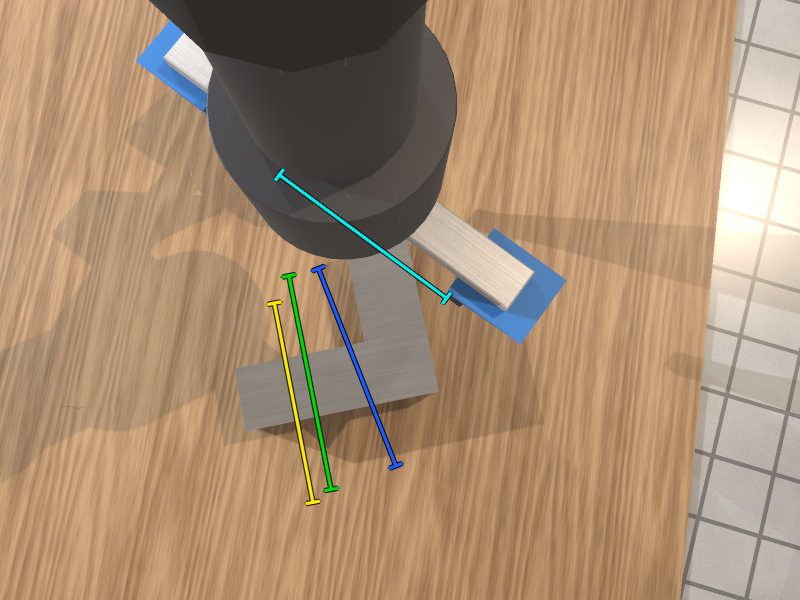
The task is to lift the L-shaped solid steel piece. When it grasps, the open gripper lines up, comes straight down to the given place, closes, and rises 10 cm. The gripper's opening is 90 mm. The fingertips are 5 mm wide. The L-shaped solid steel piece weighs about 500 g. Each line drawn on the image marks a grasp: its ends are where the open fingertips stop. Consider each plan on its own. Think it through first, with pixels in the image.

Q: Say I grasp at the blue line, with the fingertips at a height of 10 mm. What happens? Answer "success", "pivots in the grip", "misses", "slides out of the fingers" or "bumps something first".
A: Open fingertips: (318, 268) and (395, 465)
Way in: clear.
The fingers overlap it by 11 mm from their tips.
Width at the pads: 26 mm
Once gripped, the pads press on it about 10° from head-on.
Weight: about 500 g
Center of mass: (355, 348), 10 mm horizontally from the middle of where it's gripped
The pads can hold that.
Answer: success

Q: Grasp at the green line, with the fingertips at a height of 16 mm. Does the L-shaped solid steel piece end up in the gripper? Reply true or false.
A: Open fingertips: (288, 275) and (331, 489)
Way in: clear.
The fingers overlap it by 5 mm from their tips.
Width at the pads: 25 mm
Once gripped, the pads press on it head-on.
Weight: about 500 g
Center of mass: (355, 348), 23 mm horizontally from the middle of where it's gripped
The pads can hold that.
Answer: true
